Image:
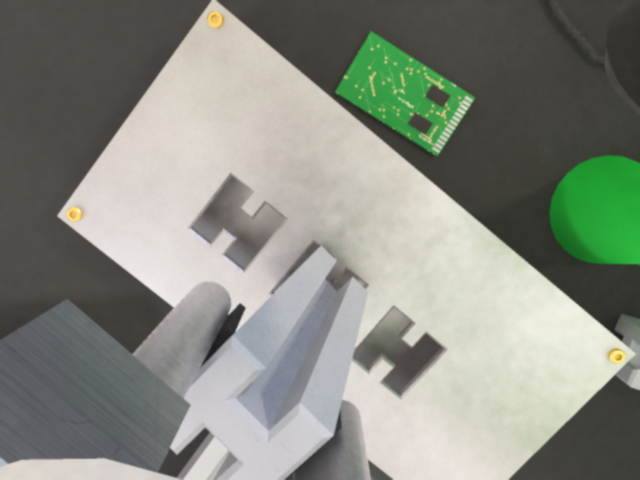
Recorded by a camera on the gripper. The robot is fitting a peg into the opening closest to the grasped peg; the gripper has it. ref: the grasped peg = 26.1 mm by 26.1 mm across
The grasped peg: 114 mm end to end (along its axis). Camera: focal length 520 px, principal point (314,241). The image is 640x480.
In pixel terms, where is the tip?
(322,290)
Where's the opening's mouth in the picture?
(318,289)
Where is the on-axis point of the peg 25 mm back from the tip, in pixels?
(312,306)
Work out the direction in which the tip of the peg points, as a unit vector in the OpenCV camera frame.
[0.16, -0.14, 0.98]
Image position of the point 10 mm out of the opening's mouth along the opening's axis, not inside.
(317,296)
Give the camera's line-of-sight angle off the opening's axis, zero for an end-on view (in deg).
15
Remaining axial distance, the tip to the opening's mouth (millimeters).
4 mm
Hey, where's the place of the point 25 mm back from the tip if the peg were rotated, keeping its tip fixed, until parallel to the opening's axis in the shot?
(319,309)
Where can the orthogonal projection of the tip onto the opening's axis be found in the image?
(318,292)
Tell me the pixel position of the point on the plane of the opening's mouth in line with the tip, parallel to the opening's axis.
(322,287)
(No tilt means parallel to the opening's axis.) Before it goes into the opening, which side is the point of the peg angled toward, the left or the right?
It's angled toward the right.
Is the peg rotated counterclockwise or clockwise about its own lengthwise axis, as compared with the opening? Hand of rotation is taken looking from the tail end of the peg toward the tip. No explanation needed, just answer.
clockwise
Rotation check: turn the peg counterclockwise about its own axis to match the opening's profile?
yes
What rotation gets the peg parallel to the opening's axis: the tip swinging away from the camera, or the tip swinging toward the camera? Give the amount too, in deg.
1° toward
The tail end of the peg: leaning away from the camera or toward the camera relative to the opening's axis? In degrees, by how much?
1° toward
